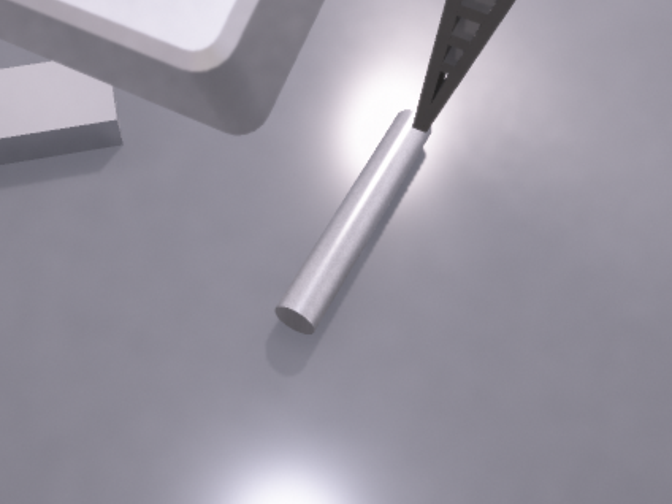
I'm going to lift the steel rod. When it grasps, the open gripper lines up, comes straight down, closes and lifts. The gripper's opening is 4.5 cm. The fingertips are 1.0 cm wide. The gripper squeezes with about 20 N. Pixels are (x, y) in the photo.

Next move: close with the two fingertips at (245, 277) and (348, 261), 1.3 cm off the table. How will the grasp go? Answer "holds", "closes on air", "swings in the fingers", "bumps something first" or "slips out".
bumps something first
